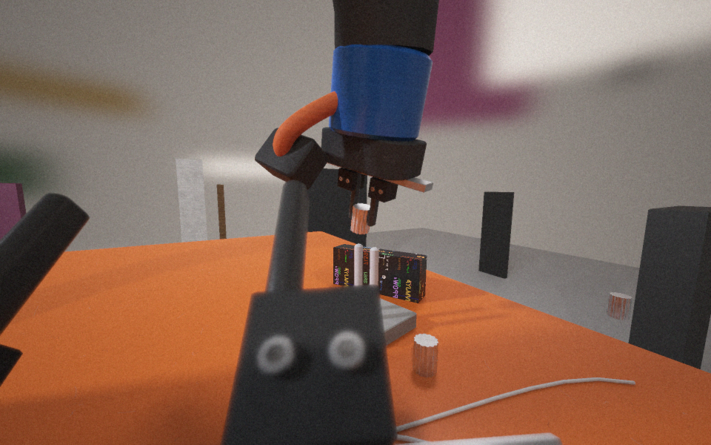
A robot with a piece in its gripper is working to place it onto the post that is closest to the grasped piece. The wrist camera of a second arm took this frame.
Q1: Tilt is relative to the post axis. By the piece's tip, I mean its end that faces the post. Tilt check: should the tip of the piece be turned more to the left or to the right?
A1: right
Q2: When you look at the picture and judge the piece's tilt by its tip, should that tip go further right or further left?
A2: The tip should go further right.
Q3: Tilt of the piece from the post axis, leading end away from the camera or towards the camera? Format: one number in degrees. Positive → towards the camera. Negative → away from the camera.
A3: -16
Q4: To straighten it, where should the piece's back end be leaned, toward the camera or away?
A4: It should be leaned away from the camera.
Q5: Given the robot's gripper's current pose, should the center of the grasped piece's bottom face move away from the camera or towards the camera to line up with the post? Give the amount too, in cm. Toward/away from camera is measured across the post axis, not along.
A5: Can't tell exactly from this view: somewhere between 0.40 cm towards and 1.40 cm away. I'd look again from closer, or from another side.
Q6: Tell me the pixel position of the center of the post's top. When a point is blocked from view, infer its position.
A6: (358, 244)
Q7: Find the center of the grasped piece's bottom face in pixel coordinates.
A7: (359, 230)
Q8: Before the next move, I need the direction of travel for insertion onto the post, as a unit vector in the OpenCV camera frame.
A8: [-0.01, 0.99, 0.13]
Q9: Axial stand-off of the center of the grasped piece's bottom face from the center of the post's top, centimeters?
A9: 1.32 cm
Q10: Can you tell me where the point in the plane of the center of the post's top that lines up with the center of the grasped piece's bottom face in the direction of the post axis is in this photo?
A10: (359, 244)
